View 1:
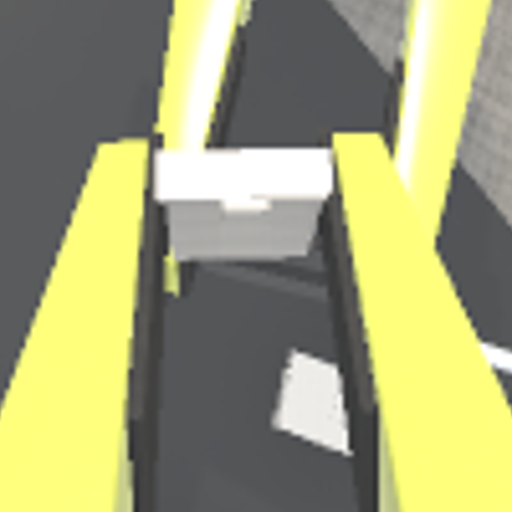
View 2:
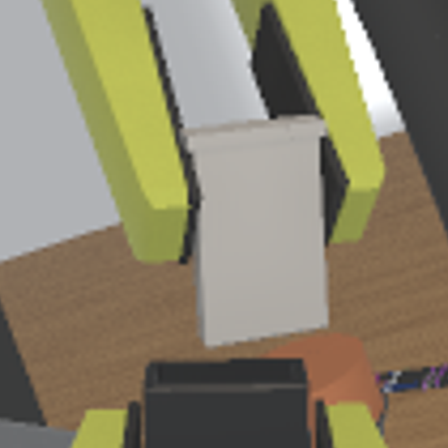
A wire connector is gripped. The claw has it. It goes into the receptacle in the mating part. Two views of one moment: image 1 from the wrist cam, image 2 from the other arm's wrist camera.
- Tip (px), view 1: x=238, y=239
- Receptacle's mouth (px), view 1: x=287, y=207
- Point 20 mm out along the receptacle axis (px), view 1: x=290, y=161
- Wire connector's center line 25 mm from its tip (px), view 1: x=243, y=182
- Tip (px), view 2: x=263, y=331
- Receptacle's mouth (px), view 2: x=225, y=372
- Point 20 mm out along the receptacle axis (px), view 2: x=221, y=218
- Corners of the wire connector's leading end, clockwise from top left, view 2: x=197, y=335, x=317, y=315, x=329, y=328, x=206, y=349
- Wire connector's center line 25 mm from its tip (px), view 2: x=253, y=148
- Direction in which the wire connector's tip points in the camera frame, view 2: [0.06, 0.99, 0.12]
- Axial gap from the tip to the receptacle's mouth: 2.7 mm
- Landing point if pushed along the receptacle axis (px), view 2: x=264, y=351
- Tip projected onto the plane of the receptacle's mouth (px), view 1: x=238, y=244
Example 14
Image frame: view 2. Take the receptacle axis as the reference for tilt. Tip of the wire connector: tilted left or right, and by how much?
Right by 2°
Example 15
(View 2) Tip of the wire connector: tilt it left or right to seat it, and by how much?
Left by 2°
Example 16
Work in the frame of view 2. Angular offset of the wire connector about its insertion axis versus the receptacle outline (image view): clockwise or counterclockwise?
counterclockwise
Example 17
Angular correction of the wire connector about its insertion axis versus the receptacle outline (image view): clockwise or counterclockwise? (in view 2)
clockwise
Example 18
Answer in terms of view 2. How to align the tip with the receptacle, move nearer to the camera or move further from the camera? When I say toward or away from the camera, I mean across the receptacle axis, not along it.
Nearer
